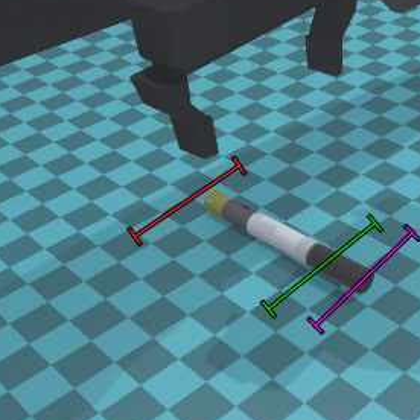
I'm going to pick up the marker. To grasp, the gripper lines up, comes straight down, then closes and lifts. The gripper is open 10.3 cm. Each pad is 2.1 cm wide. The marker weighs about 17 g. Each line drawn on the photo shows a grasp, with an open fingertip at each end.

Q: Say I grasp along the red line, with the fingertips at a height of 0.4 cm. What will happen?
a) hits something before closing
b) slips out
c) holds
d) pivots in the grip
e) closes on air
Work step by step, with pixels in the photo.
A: Open fingertips: (134, 236) and (239, 165)
Way in: clear.
Between the pads: nothing. They close 0.9 cm to the side of it.
Answer: e
